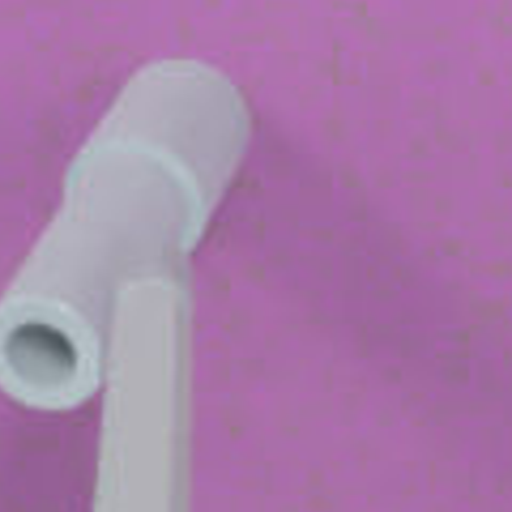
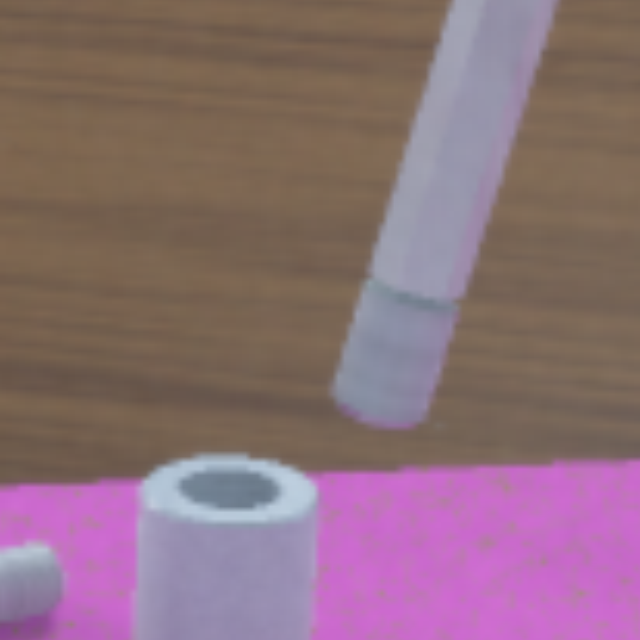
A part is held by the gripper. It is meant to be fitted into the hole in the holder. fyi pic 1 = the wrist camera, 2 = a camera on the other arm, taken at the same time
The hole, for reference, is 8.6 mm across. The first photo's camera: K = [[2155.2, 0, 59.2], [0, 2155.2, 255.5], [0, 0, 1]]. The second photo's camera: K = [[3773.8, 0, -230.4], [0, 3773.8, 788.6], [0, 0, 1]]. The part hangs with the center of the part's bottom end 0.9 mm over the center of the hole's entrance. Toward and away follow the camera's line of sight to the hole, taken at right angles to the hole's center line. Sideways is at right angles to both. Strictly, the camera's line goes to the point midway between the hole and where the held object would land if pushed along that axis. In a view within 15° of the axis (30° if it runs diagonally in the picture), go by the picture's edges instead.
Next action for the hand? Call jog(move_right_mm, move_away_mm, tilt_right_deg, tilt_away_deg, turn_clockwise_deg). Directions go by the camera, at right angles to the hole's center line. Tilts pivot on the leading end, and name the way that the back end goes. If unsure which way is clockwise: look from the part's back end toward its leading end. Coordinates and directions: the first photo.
jog(-6.1, 18.2, -10, 11, 0)
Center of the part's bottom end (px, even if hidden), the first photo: (155,270)
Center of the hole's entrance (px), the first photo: (40,355)
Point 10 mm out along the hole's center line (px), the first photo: (12,402)
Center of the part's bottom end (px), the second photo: (374,416)
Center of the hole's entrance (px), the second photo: (230,488)
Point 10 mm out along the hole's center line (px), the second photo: (236,373)
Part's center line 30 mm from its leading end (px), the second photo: (482,73)
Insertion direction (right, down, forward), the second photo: [0.00, 0.89, 0.46]
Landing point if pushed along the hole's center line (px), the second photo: (373,426)
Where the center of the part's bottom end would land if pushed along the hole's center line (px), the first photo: (158,266)

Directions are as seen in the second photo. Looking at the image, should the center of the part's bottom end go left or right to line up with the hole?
Left
